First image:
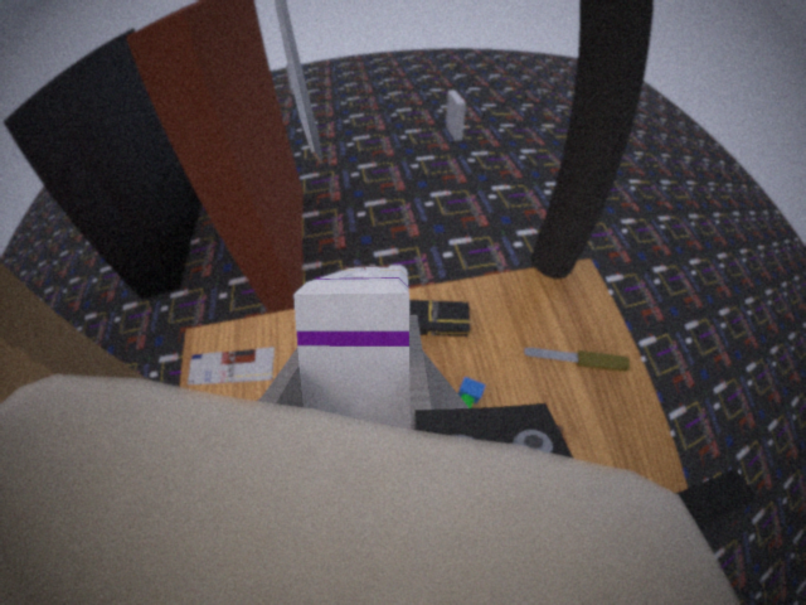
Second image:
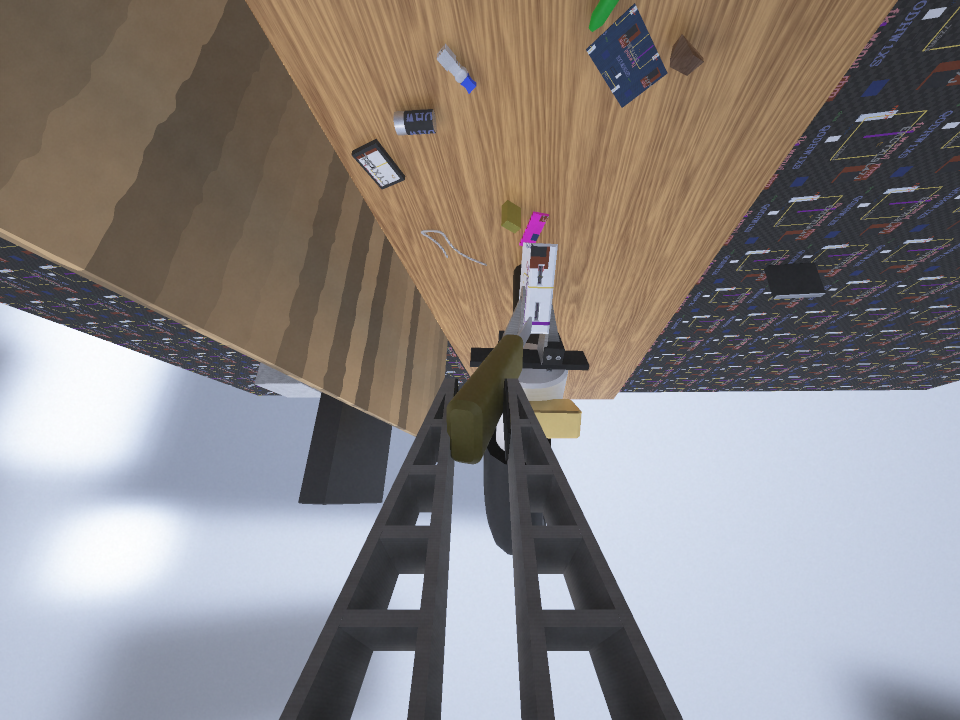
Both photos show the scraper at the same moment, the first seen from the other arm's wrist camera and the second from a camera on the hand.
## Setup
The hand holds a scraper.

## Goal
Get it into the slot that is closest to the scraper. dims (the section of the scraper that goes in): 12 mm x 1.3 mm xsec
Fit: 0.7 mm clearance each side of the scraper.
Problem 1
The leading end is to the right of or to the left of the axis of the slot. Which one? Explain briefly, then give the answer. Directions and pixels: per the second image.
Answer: Leading end at (531, 323), slot at (537, 311)
Gap along the axis ≈ 24.9 mm
Pushed straight in, it lands at (526, 315)
Its miss has a component of 10.0 px left
Scale that way ≈ 1.31 px/mm
Offset = 10.0 / 1.31 = 7.6 mm
Final answer: left
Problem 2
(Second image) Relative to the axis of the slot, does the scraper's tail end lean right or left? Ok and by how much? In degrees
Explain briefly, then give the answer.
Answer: Leading end at (531, 323)
50 mm back along its center line: (520, 341)
If it were straight, that would be at (543, 343)
The difference has a component of 23.3 px left
At about 1.78 px/mm, that's 23.3 / 1.78 = 13.1 mm
Its tail end leans asin(13.1 / 50) = 15° that way, so its leading end points right
Final answer: left, 15°
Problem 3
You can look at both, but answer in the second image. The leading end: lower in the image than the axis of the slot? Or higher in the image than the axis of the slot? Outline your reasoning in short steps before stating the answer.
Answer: Leading end at (531, 323), slot at (537, 311)
Gap along the axis ≈ 24.9 mm
Pushed straight in, it lands at (526, 315)
Its miss has a component of 4.1 px toward the bottom of the picture
Scale that way ≈ 1.3 px/mm
Offset = 4.1 / 1.3 = 3.2 mm
Final answer: lower
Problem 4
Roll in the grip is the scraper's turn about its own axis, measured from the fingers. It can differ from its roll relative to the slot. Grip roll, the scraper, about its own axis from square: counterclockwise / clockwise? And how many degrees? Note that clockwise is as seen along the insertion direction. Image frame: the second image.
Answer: 0°
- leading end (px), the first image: (317, 157)
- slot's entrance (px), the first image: (356, 275)
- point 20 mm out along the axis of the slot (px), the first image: (355, 181)
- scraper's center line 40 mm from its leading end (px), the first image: (285, 20)
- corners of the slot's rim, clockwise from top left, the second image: (536, 302), (539, 302), (538, 320), (534, 320)
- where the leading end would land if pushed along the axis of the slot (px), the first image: (318, 276)
